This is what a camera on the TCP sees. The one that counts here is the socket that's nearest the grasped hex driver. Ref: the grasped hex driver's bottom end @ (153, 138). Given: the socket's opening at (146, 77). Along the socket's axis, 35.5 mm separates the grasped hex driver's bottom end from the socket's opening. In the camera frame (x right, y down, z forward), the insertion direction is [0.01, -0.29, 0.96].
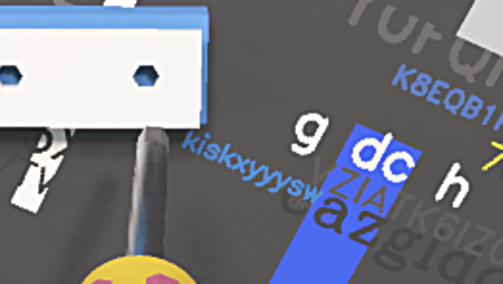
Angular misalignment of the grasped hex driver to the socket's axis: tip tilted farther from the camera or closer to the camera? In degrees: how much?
1 degree farther

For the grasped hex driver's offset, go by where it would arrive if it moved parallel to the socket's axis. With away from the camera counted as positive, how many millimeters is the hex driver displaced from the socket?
2 mm

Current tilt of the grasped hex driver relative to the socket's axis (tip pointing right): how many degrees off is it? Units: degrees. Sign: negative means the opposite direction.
3

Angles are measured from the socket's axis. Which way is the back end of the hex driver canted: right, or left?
It's canted left.

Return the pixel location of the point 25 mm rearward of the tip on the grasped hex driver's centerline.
(150, 183)

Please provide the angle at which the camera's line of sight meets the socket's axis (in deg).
19

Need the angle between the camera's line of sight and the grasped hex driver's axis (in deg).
21

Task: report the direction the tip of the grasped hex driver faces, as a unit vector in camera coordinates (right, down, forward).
[0.05, -0.27, 0.96]

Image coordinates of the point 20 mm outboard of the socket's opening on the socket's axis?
(147, 105)

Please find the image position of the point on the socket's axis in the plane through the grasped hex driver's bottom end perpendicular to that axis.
(147, 130)

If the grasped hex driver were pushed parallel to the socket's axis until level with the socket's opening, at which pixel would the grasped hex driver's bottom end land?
(151, 84)

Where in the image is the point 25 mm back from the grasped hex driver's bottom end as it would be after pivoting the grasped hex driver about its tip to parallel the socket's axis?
(155, 185)

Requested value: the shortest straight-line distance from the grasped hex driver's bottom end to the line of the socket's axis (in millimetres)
2
